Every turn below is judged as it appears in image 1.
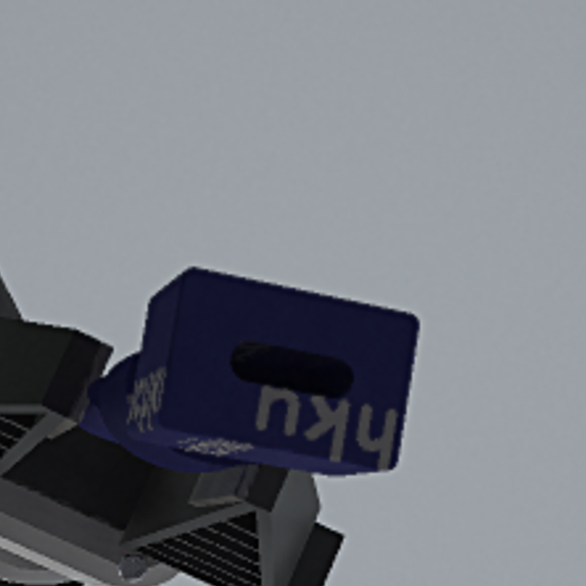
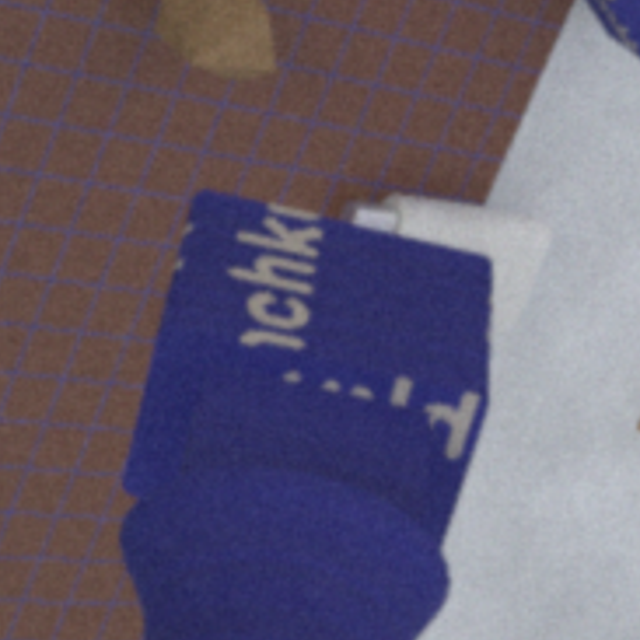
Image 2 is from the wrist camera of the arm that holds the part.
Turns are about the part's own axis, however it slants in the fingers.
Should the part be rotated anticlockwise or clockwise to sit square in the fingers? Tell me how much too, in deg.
15 degrees clockwise
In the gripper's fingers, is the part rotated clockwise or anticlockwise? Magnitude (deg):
15 degrees anticlockwise
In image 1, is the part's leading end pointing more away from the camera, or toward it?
Toward
